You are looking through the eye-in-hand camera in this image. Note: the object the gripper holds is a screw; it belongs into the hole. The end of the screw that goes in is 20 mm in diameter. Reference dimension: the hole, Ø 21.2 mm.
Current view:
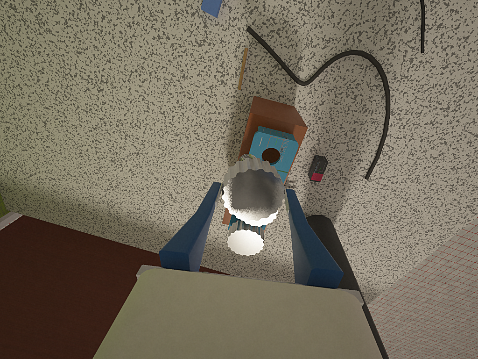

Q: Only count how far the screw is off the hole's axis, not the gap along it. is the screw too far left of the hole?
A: yes
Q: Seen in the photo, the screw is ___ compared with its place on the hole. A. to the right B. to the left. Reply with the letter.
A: B
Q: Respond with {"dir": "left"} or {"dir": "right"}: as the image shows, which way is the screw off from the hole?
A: {"dir": "left"}
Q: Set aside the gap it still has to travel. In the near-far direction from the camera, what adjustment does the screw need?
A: Move it farther from the camera.
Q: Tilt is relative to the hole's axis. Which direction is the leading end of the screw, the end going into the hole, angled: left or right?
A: left
